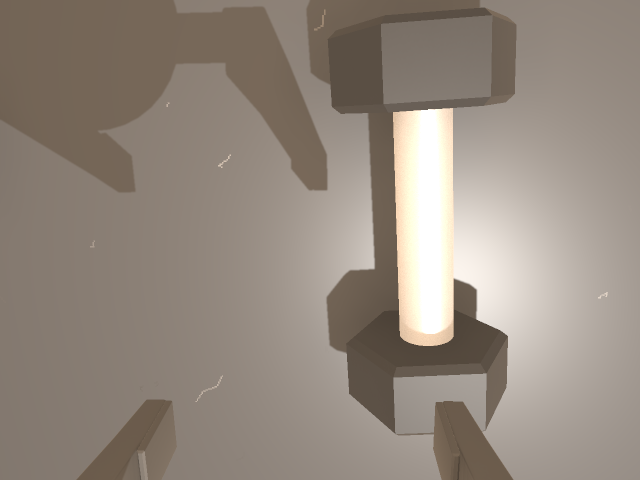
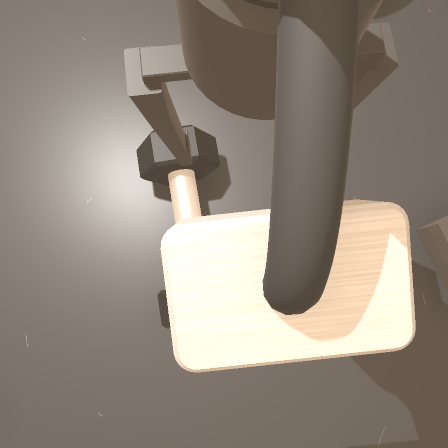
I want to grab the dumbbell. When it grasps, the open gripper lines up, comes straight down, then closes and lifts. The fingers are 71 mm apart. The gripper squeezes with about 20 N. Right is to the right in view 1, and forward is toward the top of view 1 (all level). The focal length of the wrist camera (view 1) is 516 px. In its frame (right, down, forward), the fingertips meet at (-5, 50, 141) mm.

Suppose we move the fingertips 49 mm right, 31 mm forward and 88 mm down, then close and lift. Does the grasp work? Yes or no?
No

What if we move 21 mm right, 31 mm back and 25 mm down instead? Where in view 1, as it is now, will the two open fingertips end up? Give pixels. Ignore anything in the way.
(265, 460) and (477, 462)

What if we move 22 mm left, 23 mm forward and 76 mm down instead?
(173, 260) and (347, 259)
